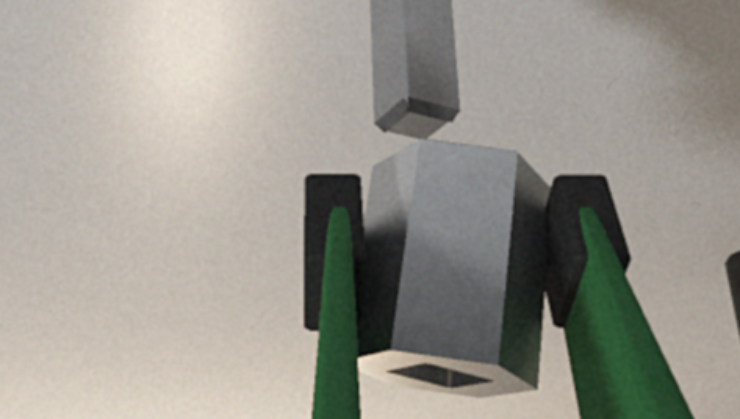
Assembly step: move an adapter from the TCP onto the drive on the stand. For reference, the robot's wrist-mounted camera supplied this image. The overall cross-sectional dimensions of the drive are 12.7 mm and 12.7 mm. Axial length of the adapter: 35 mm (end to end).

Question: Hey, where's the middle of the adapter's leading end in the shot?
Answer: [462, 176]
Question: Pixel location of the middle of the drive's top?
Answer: [417, 126]
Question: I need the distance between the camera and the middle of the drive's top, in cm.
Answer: 18.4 cm
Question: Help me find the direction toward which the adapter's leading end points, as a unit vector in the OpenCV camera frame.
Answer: [0.13, -0.90, 0.41]
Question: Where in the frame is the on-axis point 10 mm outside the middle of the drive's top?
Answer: [420, 174]
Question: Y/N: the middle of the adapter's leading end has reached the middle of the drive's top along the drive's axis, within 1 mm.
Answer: no
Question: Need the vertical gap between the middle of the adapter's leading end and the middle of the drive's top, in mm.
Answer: 16
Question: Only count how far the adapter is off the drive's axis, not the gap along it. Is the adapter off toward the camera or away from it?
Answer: toward
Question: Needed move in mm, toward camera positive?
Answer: -12 mm
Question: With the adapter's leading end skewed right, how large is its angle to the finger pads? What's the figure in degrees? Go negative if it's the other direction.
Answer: 10
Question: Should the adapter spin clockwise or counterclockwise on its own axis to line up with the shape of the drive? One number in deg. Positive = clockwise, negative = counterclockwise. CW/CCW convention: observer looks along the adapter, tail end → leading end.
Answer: 0
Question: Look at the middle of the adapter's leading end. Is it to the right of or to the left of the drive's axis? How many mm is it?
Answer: 8 mm right
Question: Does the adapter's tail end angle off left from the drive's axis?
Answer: yes
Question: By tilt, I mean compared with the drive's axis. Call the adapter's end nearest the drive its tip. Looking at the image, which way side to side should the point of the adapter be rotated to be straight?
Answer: Left
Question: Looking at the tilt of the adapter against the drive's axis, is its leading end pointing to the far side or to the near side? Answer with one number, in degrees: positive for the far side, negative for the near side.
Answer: -1
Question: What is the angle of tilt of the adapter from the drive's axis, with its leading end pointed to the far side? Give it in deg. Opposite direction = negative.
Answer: -1
